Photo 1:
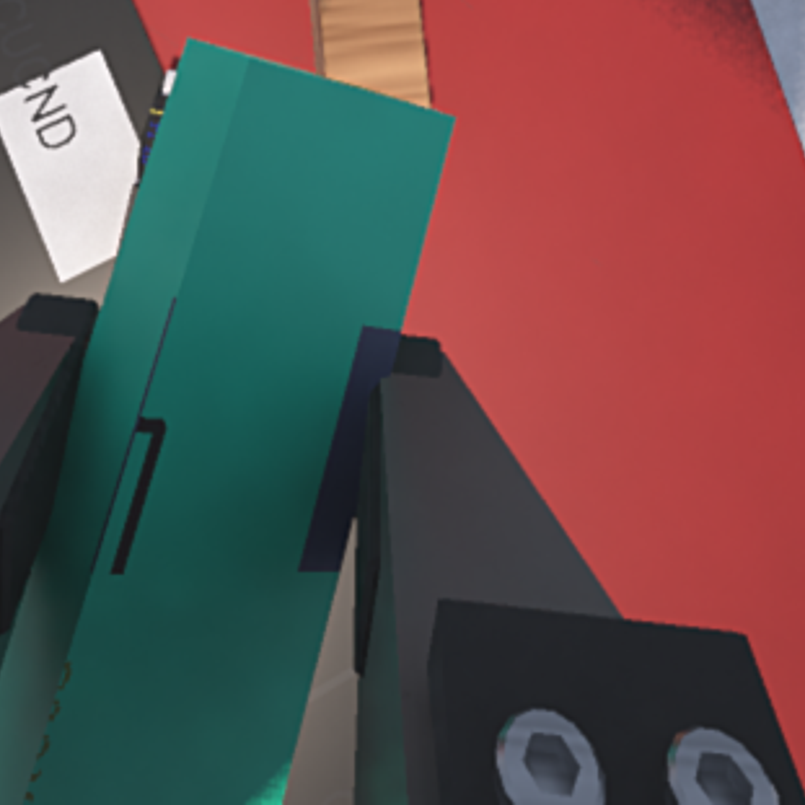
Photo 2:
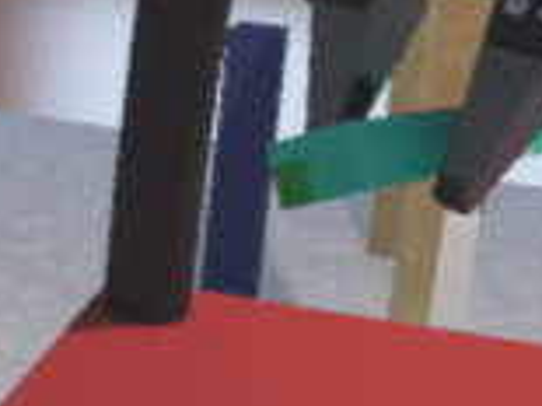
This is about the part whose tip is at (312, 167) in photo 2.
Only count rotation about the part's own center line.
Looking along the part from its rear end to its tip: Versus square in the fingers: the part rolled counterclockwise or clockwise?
clockwise
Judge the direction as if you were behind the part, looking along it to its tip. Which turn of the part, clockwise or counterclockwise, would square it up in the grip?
counterclockwise
